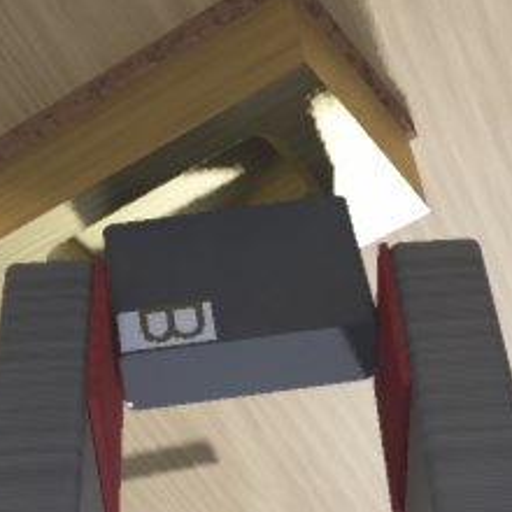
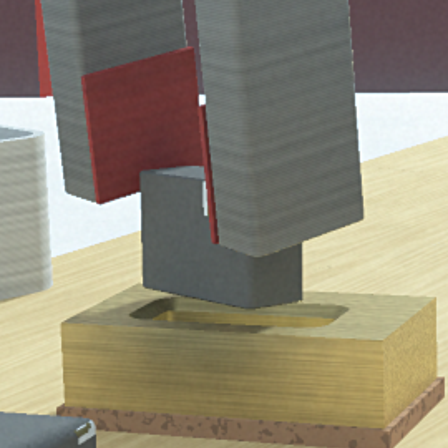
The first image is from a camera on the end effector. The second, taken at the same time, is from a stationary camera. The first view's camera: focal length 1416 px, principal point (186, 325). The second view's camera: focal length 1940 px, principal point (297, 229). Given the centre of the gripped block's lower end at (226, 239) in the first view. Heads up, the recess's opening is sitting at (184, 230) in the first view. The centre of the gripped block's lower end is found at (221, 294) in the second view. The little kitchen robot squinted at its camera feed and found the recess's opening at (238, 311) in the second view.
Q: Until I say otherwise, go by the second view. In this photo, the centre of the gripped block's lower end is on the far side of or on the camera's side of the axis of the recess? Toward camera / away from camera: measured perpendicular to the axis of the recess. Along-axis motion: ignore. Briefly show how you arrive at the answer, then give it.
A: The second view: leading end at (221, 294), recess at (238, 311)
The first view: leading end at (226, 239), recess at (184, 230)
Let g be the gap along the axis, d the offset away from the second view's camera, and s the offset to the right in the second view
s ≈ -3.0 mm
In the second view it looks 3.2 mm out along the axis: 0.97 g + 0.22 d = 3.2
In the first view it looks 5.2 mm across the axis (right is positive): 0.78 d - 0.63 s = 5.2
Solving: g = 2.3 mm, d = 4.2 mm
=> far side
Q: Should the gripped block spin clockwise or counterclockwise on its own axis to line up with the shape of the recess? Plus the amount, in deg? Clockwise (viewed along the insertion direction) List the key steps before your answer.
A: Across its leading end, its midline runs from (192, 298) to (249, 290)
Matched to the recess, that would run from (207, 300) to (234, 288)
So it's rolled about 31° clockwise
=> counterclockwise, 31 degrees
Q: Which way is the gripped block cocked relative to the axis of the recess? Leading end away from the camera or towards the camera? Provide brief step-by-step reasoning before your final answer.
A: If it were straight, the gripped block would be seen about 78° from end-on
It's seen about 80° from end-on
Its back end leans 80 - 78 = 2° away from the camera, so its leading end points towards the camera
=> towards
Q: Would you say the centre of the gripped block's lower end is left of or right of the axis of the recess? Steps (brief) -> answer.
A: Leading end at (221, 294), recess at (238, 311)
Gap along the axis ≈ 2.2 mm
Pushed straight in, it lands at (221, 307)
Its miss has a component of 17.3 px left
Scale that way ≈ 5.81 px/mm
Offset = 17.3 / 5.81 = 3.0 mm
=> left
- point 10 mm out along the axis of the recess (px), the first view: (191, 286)
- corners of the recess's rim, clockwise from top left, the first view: (55, 258), (261, 142), (315, 201), (115, 308)
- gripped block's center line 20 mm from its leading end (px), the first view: (249, 362)
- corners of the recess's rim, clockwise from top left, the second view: (136, 316), (167, 299), (340, 307), (315, 325)
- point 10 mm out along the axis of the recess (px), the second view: (236, 254)
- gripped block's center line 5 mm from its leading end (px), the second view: (220, 265)
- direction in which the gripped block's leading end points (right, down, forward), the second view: [0.01, 0.99, 0.14]
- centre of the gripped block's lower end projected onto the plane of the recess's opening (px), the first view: (224, 226)
